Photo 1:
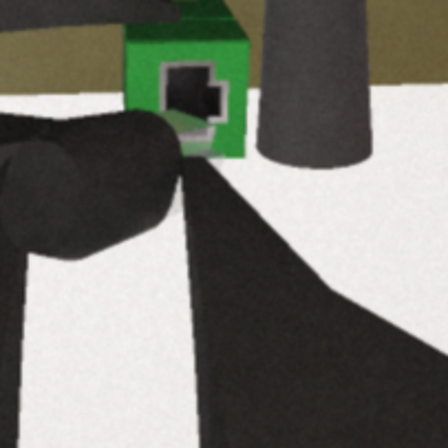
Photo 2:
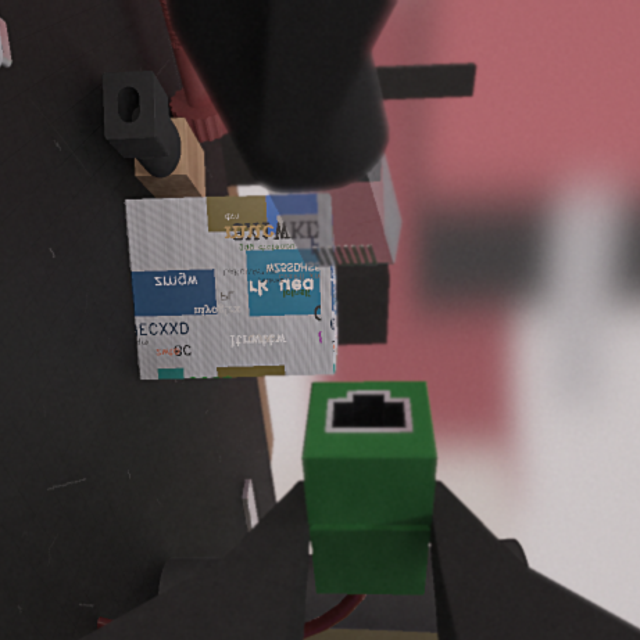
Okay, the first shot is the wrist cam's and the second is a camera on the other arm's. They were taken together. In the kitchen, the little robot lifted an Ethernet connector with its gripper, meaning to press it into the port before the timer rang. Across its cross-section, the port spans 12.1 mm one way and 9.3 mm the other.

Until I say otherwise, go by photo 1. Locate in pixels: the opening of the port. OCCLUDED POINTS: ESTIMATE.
x=187, y=101

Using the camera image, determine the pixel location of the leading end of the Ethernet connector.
x=183, y=157

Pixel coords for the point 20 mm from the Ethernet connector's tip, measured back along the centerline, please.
x=117, y=176

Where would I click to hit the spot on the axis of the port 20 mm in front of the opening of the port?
x=199, y=142

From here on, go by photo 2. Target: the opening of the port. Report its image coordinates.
x=368, y=414

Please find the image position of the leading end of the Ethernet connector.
x=354, y=245

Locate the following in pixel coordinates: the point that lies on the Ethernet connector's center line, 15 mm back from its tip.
x=318, y=152

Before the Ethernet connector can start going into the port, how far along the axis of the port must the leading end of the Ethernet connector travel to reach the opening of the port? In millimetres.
30.5 mm

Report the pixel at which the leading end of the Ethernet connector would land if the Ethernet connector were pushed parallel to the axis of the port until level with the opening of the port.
x=358, y=427

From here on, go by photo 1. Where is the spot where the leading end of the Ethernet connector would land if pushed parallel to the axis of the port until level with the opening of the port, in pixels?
x=168, y=91

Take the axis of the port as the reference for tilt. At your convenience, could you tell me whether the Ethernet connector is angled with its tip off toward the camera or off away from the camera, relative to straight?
Away

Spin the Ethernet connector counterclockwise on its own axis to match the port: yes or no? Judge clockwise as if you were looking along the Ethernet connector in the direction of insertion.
Yes

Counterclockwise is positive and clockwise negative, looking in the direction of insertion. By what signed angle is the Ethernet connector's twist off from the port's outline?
-13°

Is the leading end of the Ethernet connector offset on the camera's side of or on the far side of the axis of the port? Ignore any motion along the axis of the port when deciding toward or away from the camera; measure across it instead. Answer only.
Camera's side

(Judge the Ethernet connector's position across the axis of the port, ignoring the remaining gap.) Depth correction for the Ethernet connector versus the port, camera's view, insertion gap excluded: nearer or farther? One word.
farther

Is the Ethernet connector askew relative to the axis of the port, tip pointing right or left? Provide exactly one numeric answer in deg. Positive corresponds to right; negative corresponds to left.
22

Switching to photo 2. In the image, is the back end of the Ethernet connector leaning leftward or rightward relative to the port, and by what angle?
Leftward, 13°

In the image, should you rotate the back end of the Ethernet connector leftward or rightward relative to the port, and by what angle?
Rightward, 13°

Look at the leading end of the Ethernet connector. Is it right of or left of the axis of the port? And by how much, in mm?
1.8 mm left

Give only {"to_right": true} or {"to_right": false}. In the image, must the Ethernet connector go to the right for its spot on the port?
{"to_right": true}
